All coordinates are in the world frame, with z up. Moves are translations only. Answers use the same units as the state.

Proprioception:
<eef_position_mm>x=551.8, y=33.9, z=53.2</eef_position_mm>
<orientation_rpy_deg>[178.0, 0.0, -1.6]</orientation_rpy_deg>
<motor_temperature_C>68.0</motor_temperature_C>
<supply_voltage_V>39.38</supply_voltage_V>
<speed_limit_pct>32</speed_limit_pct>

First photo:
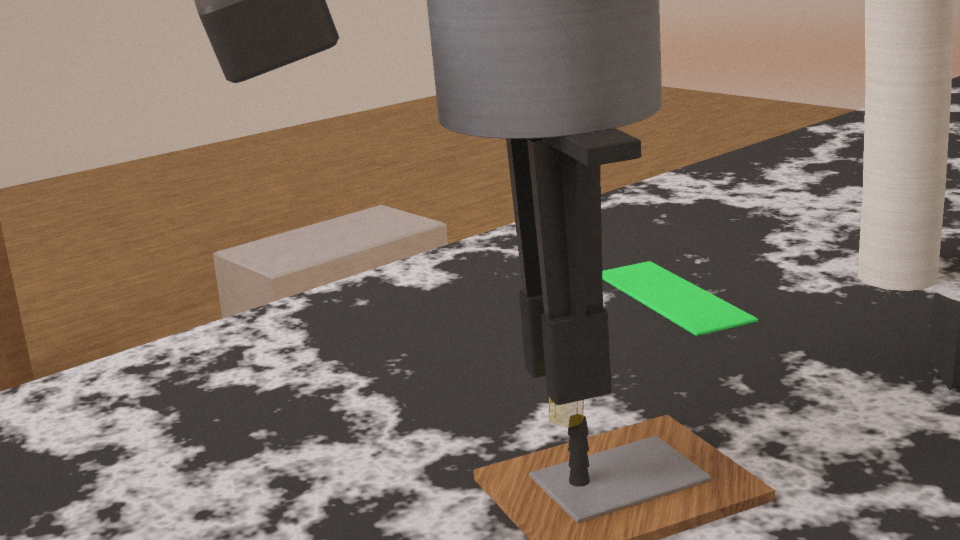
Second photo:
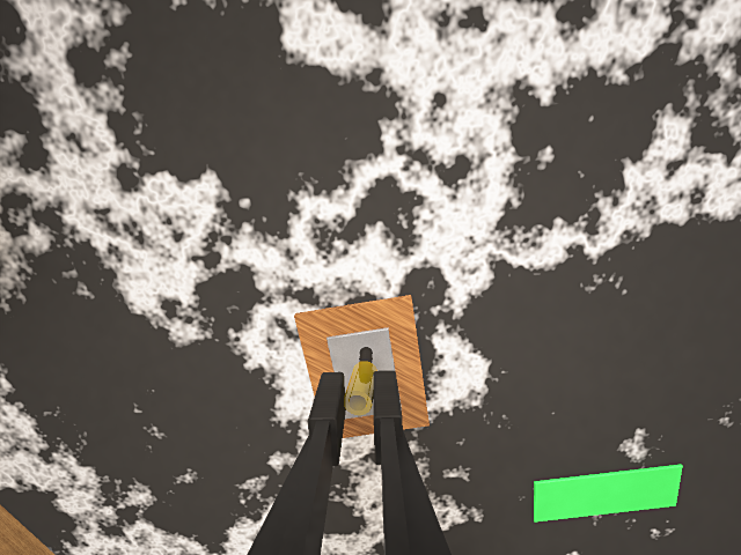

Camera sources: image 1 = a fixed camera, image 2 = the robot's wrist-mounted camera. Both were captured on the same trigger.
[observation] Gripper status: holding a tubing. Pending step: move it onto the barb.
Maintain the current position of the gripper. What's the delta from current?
x=0.0, y=0.0, z=0.0
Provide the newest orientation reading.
[178.0, 0.0, -1.6]
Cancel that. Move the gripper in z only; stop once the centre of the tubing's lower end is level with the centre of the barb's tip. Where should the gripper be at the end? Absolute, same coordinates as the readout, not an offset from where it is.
x=551.8, y=33.9, z=52.2
